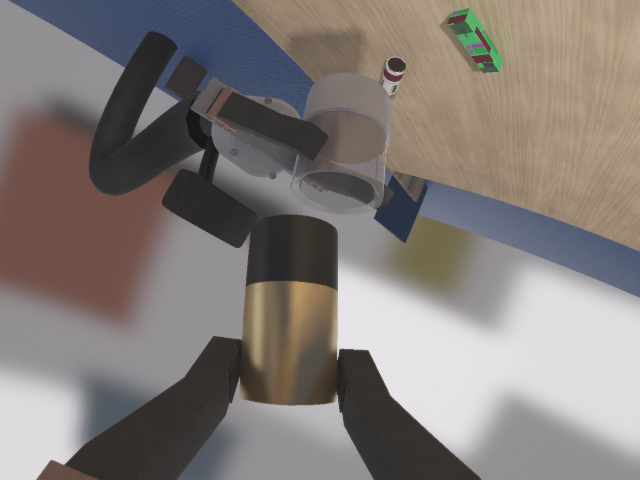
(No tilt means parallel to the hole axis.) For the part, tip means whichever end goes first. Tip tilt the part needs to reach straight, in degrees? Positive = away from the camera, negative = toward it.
-2°

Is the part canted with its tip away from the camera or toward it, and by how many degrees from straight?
Tip away from the camera, 2°

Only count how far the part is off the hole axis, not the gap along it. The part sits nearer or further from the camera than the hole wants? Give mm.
Nearer, 14.9 mm.

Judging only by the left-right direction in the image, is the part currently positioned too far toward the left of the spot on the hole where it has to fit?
Yes

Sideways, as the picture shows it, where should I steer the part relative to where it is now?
Further right

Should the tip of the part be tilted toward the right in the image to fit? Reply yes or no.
yes

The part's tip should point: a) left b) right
b
